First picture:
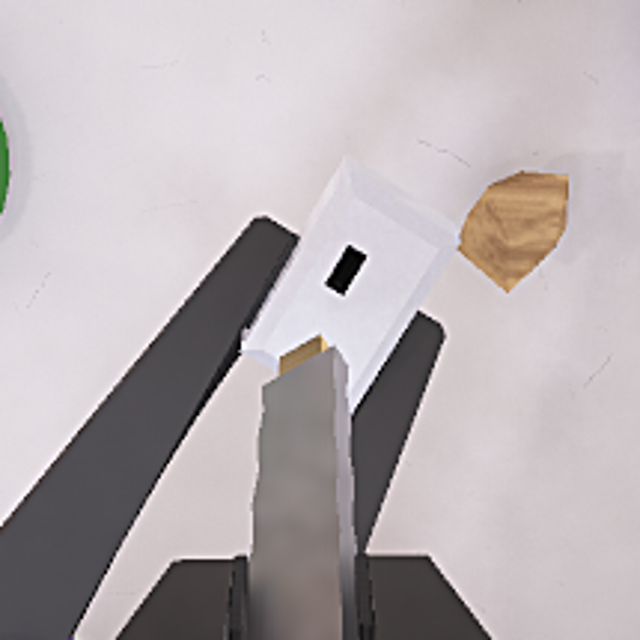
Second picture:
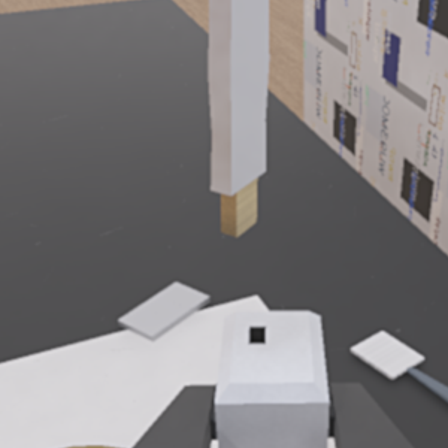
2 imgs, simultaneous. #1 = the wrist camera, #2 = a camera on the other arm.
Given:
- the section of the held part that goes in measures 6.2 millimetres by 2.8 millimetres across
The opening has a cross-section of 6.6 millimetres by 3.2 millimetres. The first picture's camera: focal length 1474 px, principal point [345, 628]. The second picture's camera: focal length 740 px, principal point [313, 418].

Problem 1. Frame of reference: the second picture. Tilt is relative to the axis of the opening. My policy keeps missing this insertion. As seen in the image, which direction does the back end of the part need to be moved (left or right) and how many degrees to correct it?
Left, 3 degrees
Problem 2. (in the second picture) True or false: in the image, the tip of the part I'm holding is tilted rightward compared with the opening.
False
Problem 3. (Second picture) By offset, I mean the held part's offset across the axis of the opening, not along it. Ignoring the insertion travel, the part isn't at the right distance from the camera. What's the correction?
Move it farther from the camera.
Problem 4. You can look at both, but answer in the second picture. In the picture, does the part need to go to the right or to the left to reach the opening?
It needs to go to the right.
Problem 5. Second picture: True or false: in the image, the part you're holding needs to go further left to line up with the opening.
False
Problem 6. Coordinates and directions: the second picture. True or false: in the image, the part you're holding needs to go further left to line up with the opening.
False
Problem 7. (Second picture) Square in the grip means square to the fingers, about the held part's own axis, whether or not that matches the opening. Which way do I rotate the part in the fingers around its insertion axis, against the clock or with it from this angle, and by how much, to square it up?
With the clock, 30°
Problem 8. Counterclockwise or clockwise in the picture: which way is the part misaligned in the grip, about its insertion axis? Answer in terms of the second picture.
counterclockwise
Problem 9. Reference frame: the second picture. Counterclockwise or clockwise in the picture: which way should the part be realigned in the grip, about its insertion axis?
clockwise
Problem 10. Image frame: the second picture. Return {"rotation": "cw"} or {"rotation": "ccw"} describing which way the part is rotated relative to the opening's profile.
{"rotation": "cw"}
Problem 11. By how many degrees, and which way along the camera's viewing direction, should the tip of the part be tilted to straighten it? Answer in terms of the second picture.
5° toward the camera
